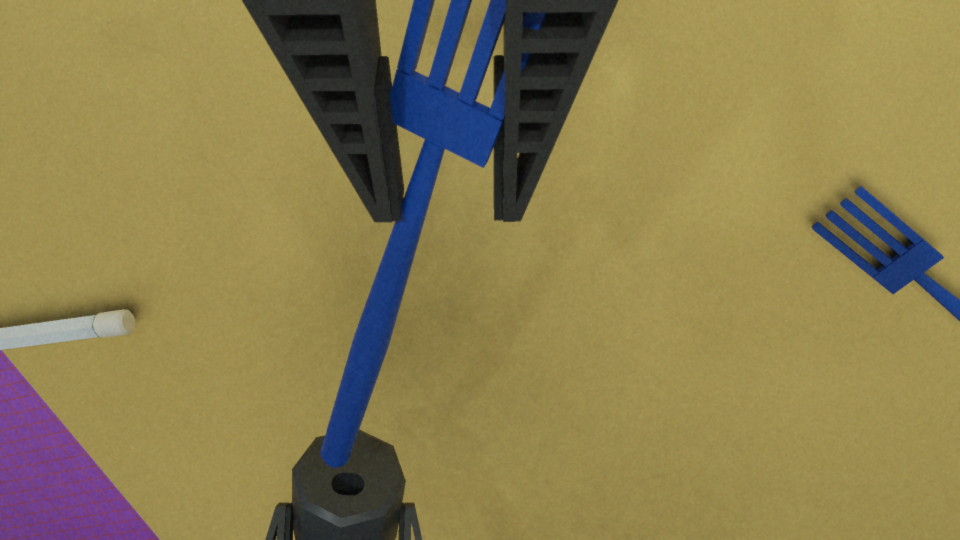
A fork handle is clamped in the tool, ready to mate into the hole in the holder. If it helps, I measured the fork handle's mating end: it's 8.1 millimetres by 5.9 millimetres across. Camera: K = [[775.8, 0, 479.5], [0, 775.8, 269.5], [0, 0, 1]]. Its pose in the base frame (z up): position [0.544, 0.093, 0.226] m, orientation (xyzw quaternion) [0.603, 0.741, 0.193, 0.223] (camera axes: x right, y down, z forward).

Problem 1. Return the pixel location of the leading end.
(332, 460)
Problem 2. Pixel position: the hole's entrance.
(347, 483)
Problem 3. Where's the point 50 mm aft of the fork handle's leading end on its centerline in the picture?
(363, 366)
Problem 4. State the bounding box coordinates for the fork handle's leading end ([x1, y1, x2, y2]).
[324, 454, 341, 467]
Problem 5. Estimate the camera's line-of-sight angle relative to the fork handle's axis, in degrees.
26.3°
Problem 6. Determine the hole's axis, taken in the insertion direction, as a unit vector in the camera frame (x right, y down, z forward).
[-0.16, 0.73, 0.67]
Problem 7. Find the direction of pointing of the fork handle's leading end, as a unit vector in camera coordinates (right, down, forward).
[-0.28, 0.62, 0.73]
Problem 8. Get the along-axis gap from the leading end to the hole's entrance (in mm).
16.3 mm
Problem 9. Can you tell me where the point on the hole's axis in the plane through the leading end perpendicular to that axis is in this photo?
(350, 452)
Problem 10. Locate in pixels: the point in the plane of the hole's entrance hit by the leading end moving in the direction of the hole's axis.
(331, 491)
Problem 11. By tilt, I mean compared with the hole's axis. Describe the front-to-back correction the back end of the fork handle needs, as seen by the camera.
Leaning away from the camera
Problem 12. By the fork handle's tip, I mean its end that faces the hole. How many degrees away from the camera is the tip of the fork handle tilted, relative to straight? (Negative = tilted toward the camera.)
7.3°
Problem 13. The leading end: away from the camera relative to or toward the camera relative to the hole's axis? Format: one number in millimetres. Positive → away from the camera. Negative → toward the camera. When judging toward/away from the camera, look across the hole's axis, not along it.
-2.8
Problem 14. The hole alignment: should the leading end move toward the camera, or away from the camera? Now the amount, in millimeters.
Away, 2.8 mm
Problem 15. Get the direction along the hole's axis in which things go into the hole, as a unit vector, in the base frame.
[0.99, 0.00, -0.13]
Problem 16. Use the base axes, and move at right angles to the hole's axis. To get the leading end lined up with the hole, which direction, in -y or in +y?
+y
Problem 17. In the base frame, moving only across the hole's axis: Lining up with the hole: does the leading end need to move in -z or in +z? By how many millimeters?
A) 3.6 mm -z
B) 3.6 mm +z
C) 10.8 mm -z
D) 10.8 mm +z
A
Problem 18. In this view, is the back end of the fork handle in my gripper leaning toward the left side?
No
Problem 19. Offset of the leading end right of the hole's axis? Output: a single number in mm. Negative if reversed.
-4.8
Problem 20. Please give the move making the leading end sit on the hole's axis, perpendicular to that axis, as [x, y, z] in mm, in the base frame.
[-0.5, 4.1, -3.6]
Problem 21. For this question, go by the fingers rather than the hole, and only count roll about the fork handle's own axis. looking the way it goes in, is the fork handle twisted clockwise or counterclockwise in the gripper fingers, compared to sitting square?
clockwise
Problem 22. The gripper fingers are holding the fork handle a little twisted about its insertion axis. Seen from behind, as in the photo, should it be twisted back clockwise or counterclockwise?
Counterclockwise
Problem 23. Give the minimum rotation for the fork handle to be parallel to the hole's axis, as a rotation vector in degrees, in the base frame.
[1, -6, 8]
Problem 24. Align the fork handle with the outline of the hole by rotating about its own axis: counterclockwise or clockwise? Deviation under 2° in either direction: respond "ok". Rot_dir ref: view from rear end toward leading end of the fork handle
Counterclockwise
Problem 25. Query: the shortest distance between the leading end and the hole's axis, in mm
5.5 mm
